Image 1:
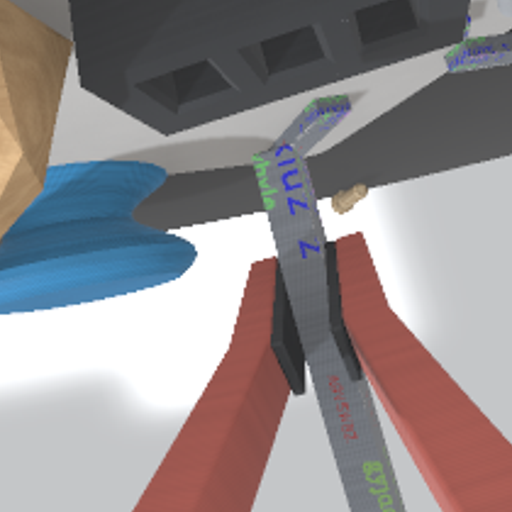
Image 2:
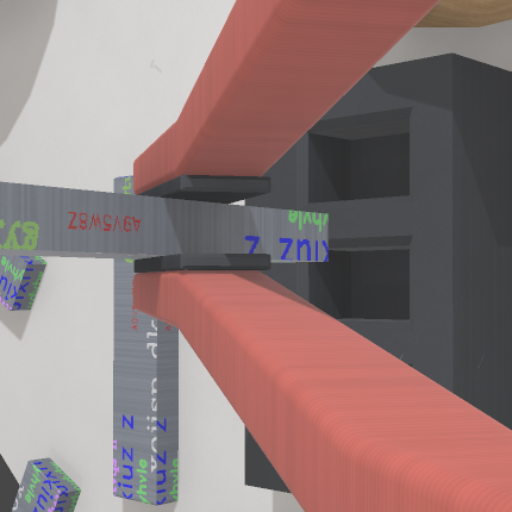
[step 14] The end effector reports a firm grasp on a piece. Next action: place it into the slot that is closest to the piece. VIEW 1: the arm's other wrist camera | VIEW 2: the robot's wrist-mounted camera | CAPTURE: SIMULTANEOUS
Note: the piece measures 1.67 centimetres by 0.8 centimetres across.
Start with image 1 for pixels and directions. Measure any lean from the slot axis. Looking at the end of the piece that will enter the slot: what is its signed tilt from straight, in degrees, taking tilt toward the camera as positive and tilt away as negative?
-2°

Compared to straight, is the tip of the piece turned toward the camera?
No

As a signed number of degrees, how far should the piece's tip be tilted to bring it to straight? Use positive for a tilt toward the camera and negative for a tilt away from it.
+2°

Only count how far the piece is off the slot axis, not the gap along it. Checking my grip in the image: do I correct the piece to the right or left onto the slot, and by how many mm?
Right, 8 mm

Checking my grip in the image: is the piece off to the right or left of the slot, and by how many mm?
Left, 8 mm
